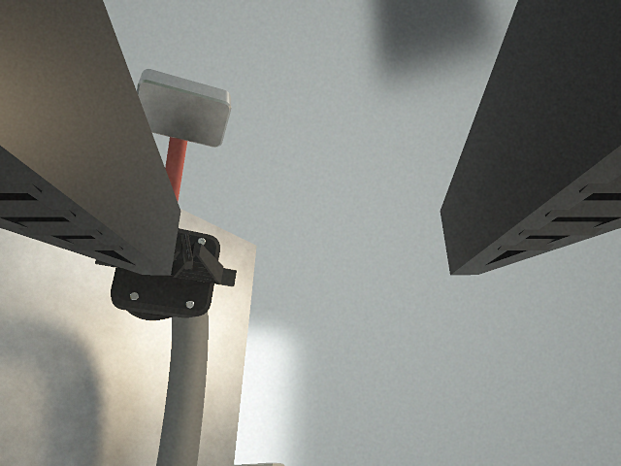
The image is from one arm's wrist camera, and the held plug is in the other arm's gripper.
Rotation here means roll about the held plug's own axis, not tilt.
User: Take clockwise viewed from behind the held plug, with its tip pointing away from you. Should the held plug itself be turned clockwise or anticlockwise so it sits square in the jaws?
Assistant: anticlockwise
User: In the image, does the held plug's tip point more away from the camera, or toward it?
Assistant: toward
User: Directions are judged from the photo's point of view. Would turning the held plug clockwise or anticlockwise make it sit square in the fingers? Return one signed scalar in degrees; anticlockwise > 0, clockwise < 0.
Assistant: -19
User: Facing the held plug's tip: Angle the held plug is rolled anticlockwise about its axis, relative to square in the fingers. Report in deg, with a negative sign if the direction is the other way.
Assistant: +19
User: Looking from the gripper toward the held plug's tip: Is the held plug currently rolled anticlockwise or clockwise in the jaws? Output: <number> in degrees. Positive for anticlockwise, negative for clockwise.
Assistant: -19
